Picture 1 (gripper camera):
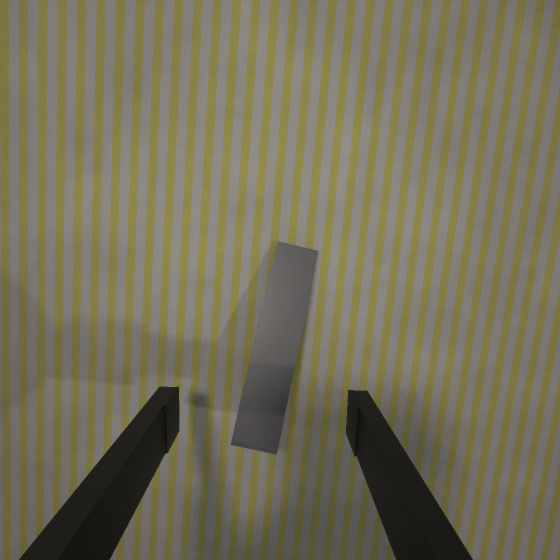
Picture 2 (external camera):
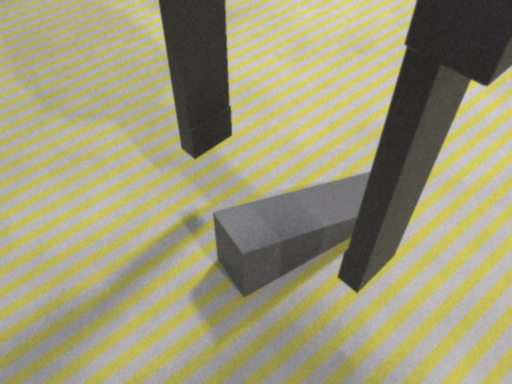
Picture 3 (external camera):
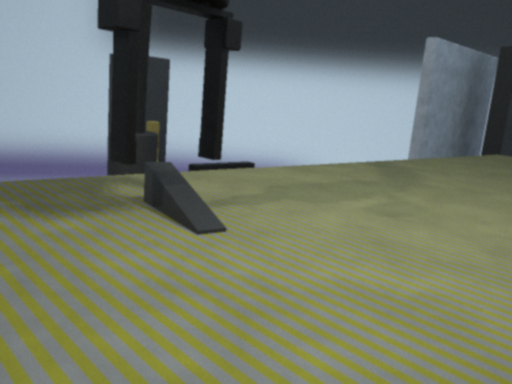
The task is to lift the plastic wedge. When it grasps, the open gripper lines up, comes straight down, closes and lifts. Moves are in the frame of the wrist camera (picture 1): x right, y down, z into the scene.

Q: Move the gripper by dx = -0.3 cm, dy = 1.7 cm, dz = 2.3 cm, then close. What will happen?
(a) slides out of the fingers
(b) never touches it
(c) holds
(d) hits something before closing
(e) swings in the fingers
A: c
